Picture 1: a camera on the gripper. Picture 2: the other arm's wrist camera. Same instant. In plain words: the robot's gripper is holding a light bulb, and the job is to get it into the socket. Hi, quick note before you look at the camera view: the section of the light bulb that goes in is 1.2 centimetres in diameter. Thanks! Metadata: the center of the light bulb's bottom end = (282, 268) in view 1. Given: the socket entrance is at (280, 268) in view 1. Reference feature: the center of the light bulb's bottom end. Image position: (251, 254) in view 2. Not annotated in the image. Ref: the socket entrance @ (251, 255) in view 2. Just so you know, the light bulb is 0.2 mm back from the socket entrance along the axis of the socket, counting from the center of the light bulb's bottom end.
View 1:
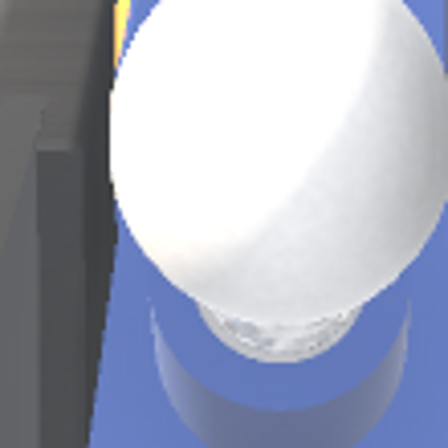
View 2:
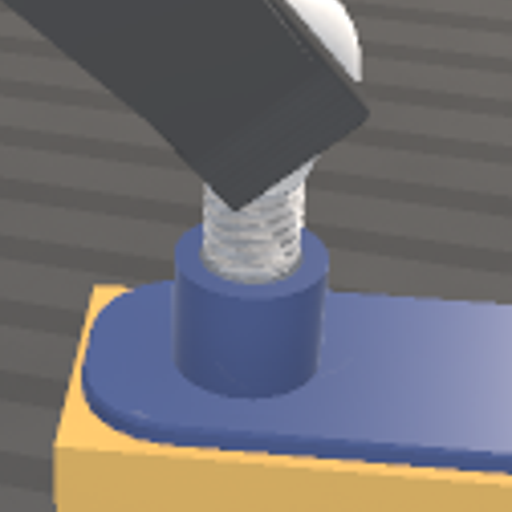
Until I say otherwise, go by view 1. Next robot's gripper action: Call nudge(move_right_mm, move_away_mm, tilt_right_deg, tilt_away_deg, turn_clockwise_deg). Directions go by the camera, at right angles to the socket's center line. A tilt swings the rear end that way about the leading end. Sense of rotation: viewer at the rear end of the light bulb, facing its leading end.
nudge(-0.2, 0.1, 0, 0, 0)

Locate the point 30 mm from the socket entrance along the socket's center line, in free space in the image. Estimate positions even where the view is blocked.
(278, 107)

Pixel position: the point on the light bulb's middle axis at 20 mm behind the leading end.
(282, 165)

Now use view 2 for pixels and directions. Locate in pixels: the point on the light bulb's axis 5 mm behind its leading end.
(253, 219)

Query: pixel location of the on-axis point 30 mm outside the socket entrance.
(263, 30)

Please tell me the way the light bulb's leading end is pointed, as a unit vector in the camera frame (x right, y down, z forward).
[0.00, 0.83, 0.56]

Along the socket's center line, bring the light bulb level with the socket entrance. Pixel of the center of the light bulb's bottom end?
(251, 255)

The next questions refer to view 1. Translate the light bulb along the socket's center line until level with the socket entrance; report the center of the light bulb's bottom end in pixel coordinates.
(282, 269)
